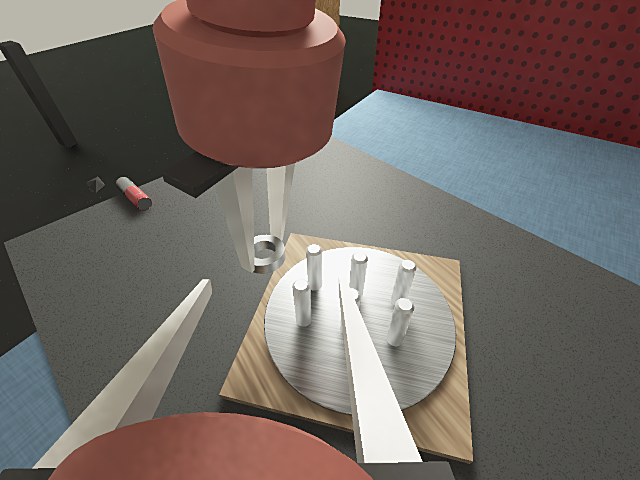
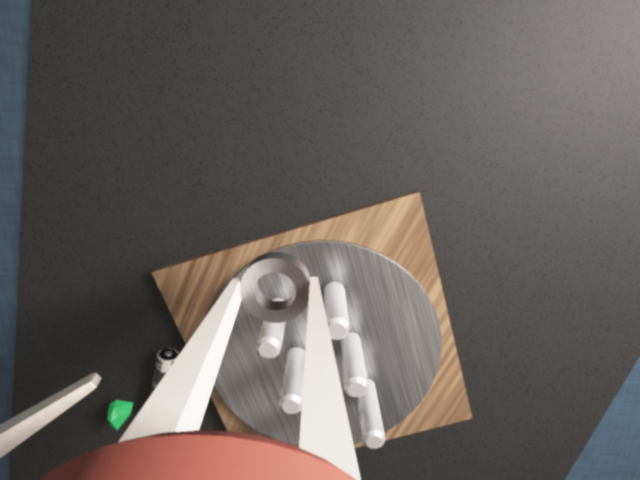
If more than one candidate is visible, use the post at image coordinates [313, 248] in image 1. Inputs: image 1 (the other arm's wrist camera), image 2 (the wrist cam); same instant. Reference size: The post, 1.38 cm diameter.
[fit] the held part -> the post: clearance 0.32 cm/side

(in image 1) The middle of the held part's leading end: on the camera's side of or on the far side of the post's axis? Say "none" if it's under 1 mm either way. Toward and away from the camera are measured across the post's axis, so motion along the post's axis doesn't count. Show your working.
Image 1: leading end at [264, 257], post at [313, 248]
Image 2: leading end at [277, 283], post at [336, 330]
Let g be the gap along the axis, d the offset away from image 1's camera, and s the offset to the right in image 1
s ≈ -41.2 mm
In image 1 it looks -6.2 mm out along the axis: 0.69 g + 0.71 d + 0.08 s = -6.2
In image 2 it looks -25.3 mm out along the axis: 0.51 g - 0.5 d + 0.7 s = -25.3
Solving: g = 1.5 mm, d = -5.5 mm
=> camera's side
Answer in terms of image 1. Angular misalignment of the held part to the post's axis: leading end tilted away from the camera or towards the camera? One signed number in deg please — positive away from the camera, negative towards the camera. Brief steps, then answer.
Leading end at [264, 257]
10 mm back along its center line: [263, 249]
If it were straight, that would be at [263, 249]
The difference has a component of 0.0 px away from the camera
At about 0.9 px/mm, that's 0.0 / 0.9 = 0.0 mm
Its rear end leans asin(0.0 / 10) = 0° that way
=> 0
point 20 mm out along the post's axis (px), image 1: [313, 231]
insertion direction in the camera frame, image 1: [0.01, 0.70, 0.72]
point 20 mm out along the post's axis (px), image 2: [338, 352]
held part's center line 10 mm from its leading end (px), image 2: [275, 291]
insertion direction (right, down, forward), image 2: [-0.01, -0.30, 0.96]
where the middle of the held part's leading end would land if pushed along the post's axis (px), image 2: [277, 282]
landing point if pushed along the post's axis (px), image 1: [264, 259]
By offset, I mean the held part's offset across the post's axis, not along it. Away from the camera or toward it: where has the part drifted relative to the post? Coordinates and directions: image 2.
Toward it
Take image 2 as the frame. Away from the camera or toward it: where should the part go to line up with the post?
Away from it
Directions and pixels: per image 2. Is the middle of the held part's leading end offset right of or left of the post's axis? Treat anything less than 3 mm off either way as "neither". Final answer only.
left
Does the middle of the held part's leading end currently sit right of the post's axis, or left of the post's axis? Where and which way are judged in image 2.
left
